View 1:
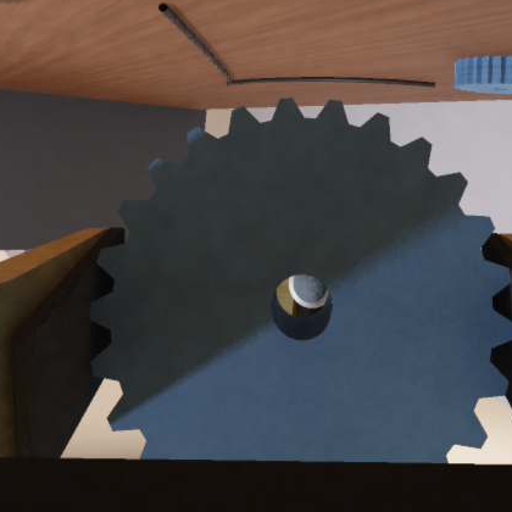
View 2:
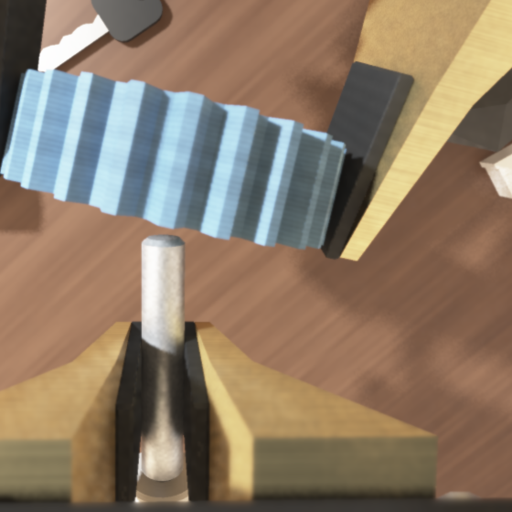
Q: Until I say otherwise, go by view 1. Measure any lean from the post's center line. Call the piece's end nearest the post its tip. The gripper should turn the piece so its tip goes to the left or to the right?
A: So the tip goes to the right.
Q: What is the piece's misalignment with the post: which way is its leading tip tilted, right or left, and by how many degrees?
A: Left, 12 degrees
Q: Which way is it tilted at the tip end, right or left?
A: left
